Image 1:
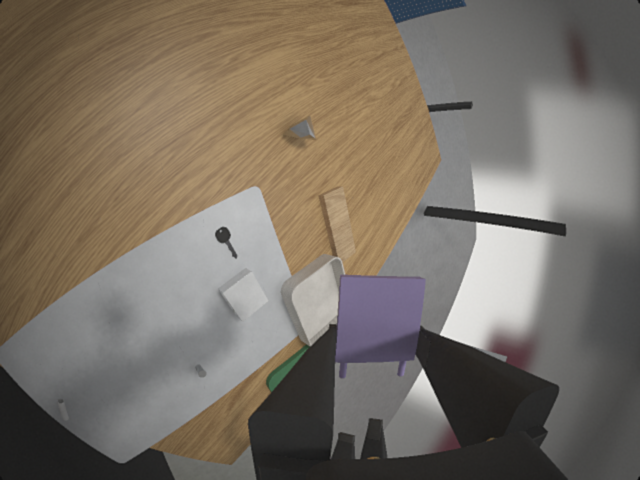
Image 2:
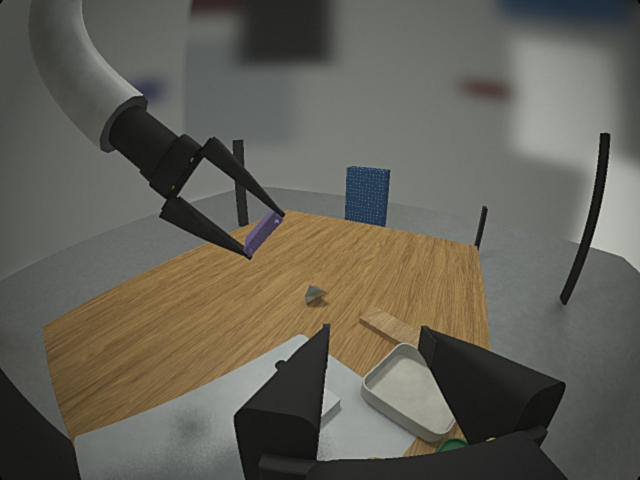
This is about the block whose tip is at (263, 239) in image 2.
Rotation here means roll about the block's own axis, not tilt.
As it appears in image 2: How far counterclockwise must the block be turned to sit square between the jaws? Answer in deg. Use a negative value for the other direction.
4.2
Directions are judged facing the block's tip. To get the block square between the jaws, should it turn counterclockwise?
yes
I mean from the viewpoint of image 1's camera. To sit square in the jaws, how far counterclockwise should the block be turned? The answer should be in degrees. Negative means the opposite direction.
-4.2
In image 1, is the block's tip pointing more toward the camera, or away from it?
away
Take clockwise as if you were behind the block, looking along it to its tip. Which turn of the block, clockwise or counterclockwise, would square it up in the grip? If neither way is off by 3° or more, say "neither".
clockwise
